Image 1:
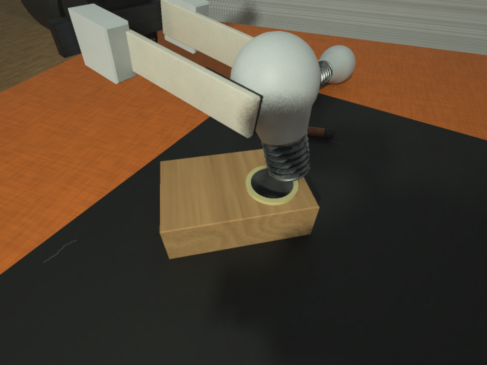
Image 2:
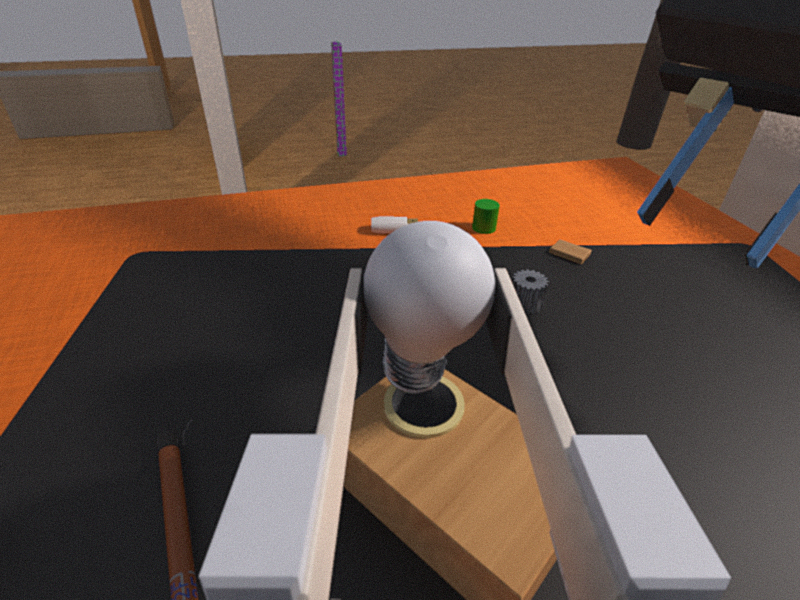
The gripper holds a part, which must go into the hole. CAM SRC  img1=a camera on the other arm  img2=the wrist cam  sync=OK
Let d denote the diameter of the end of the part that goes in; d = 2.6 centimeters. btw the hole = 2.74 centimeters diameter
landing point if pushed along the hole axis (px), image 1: (286, 183)
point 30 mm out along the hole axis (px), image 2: (428, 348)
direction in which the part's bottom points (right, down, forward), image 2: [-0.07, 0.60, 0.80]
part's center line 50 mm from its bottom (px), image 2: (427, 293)
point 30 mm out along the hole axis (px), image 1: (276, 145)
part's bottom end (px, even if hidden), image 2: (413, 366)
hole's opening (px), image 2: (424, 401)

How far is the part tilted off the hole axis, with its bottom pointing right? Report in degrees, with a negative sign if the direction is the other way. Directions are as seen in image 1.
16

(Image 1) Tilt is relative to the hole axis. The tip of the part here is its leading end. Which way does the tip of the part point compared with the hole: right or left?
Right

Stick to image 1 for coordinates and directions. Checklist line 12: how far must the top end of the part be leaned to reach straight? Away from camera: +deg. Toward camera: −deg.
-4°

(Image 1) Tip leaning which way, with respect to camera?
Toward the camera.
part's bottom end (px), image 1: (289, 169)
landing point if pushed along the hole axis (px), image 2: (412, 387)

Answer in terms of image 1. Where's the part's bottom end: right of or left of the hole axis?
right

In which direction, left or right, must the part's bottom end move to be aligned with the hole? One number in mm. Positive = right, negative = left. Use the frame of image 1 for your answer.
-9.2
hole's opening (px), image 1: (272, 182)
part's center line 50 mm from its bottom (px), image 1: (275, 89)

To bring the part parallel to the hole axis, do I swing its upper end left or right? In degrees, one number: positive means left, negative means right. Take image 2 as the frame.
4

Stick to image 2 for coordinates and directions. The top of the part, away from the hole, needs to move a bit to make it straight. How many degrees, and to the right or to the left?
4° to the left
